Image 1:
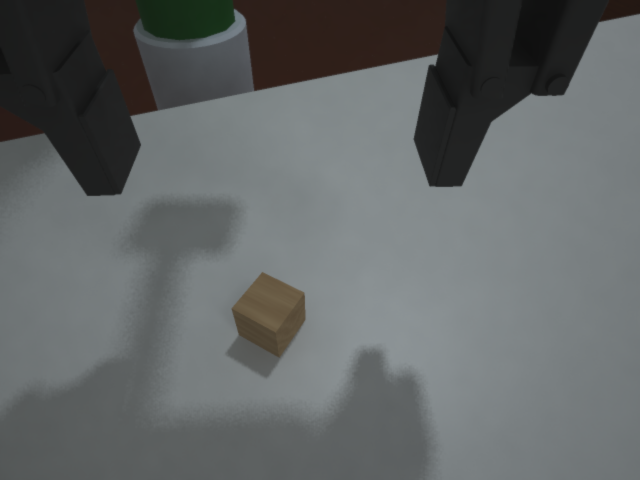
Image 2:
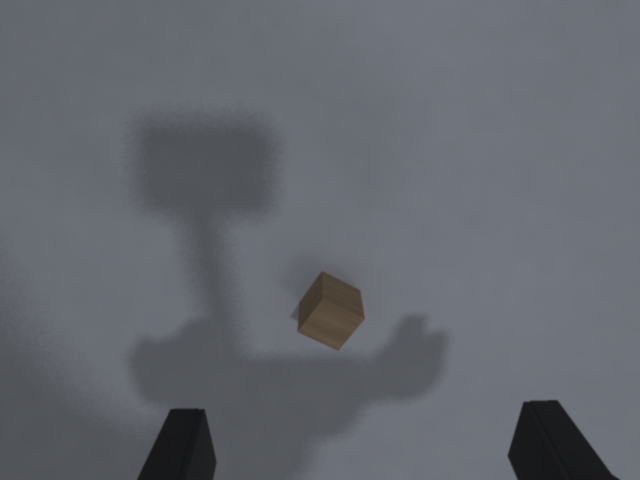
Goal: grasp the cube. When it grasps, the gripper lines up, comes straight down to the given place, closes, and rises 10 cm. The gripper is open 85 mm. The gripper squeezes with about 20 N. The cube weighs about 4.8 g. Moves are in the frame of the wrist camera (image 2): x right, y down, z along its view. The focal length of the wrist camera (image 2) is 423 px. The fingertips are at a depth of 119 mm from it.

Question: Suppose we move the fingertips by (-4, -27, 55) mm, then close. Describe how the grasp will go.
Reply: It's held firmly, and lifts cleanly.

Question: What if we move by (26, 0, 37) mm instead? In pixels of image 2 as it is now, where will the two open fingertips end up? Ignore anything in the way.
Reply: (309, 389) and (539, 383)

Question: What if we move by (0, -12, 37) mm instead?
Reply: (237, 355) and (468, 350)

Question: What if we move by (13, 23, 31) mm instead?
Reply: (270, 461) and (511, 456)
